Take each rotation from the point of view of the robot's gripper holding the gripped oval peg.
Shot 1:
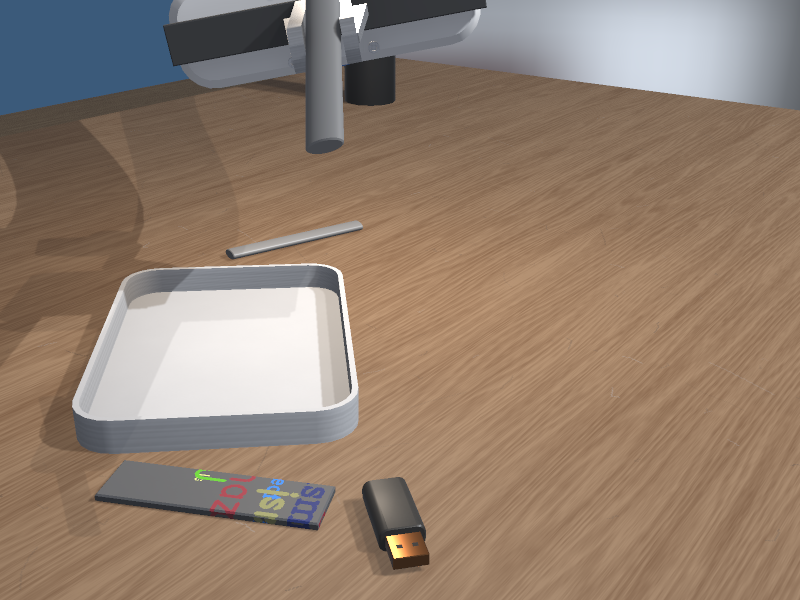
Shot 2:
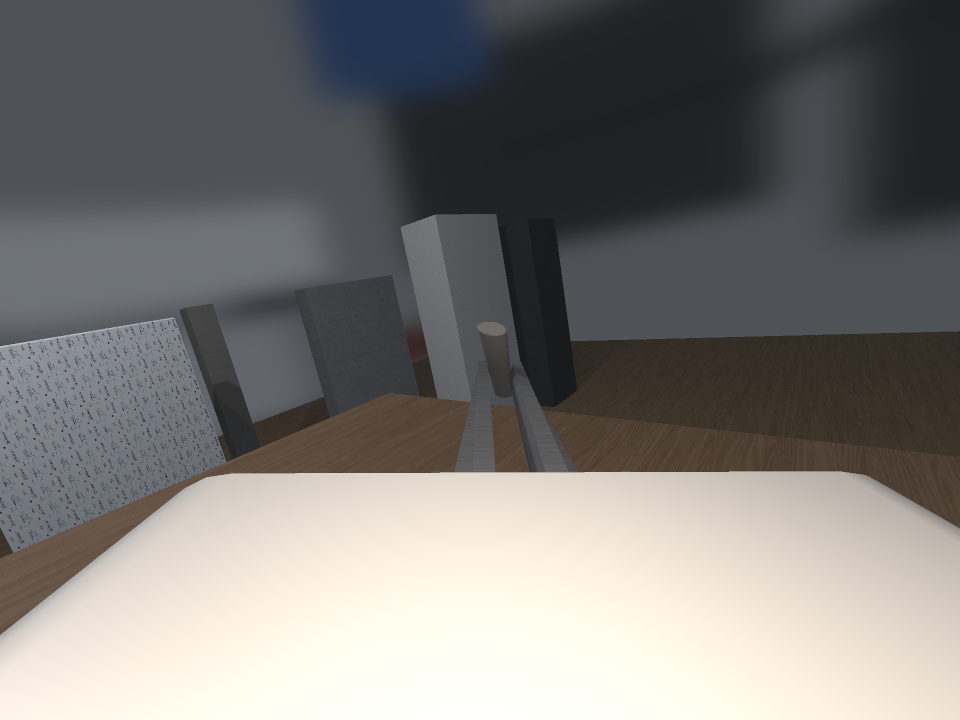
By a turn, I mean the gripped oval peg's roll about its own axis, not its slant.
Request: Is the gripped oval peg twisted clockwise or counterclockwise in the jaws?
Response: clockwise

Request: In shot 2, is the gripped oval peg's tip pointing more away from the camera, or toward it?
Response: away
